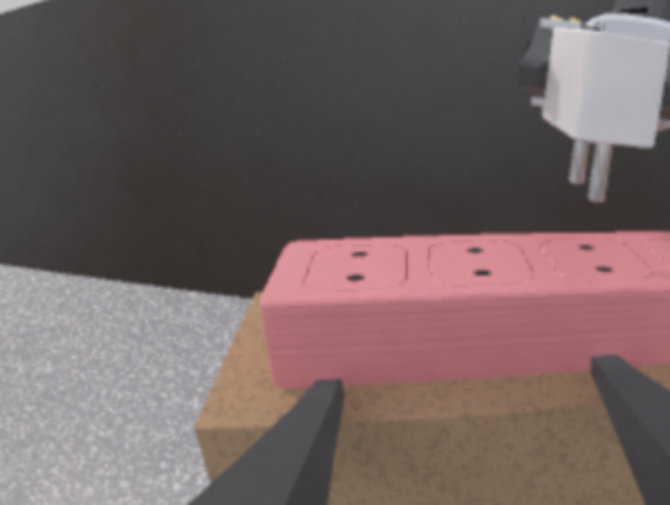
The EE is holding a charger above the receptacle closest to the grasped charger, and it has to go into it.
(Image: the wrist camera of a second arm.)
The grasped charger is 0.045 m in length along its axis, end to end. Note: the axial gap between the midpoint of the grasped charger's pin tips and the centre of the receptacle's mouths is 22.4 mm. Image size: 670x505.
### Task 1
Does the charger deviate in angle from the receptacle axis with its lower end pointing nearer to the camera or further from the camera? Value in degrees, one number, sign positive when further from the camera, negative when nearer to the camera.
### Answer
0
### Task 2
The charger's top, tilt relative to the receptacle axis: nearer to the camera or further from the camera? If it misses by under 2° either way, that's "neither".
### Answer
neither
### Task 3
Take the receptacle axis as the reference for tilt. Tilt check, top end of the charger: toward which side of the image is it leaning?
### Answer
Right
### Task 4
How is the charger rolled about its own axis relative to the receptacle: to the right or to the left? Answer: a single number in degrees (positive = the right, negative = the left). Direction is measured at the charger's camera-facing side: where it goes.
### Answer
1
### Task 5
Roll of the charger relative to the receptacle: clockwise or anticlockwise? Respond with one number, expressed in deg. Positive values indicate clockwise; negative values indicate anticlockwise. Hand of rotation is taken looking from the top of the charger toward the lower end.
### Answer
-1
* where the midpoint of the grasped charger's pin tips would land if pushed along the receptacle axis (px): [579, 264]
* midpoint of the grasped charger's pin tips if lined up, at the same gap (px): [601, 186]
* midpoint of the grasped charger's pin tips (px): [585, 191]
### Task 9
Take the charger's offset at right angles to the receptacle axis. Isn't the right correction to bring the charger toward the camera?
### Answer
No
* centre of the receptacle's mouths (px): [594, 257]
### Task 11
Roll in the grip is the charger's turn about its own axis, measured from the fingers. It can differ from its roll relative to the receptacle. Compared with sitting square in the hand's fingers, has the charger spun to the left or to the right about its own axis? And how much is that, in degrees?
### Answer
right, 27°
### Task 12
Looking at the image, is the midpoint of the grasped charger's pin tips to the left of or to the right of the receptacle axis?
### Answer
left
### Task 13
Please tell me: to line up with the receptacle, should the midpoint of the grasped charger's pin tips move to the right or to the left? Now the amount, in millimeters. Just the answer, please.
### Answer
right, 4 mm
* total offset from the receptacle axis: 8 mm
